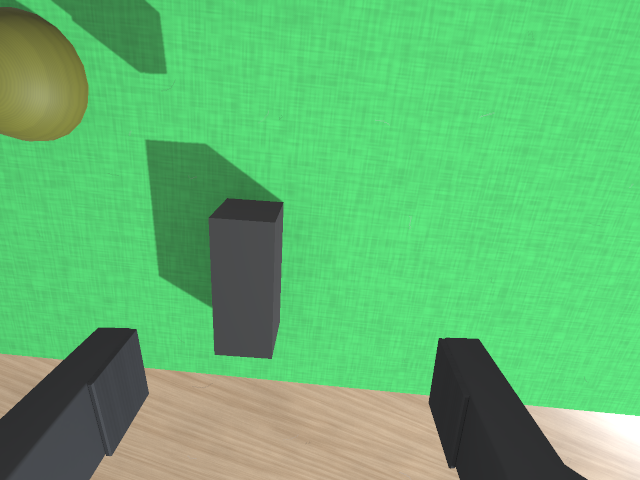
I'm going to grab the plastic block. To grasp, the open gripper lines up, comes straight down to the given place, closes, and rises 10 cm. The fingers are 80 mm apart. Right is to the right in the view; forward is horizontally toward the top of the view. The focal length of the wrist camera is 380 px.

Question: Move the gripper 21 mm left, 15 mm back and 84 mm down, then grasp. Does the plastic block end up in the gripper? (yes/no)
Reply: yes

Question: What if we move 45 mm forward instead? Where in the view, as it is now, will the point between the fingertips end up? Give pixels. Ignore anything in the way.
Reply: (281, 210)

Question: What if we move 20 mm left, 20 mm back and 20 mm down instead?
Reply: (237, 372)

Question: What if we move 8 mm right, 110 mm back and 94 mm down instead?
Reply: (322, 408)

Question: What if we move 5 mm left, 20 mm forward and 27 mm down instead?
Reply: (279, 259)
